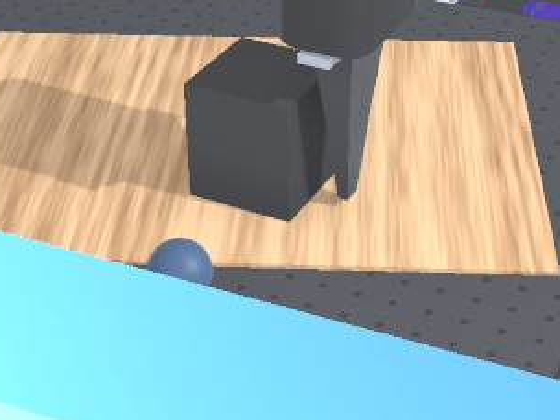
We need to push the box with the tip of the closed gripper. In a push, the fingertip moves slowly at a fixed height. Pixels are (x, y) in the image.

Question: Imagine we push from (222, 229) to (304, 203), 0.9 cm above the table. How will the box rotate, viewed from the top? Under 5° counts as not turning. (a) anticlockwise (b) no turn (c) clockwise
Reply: a
